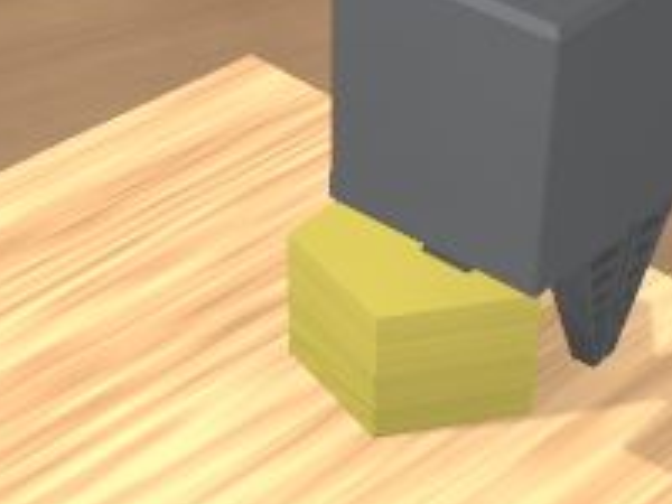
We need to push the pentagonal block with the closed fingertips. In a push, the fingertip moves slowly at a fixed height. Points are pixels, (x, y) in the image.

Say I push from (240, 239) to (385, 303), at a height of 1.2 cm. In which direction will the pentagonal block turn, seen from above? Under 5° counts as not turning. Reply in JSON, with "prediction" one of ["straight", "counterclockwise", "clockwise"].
{"prediction": "straight"}
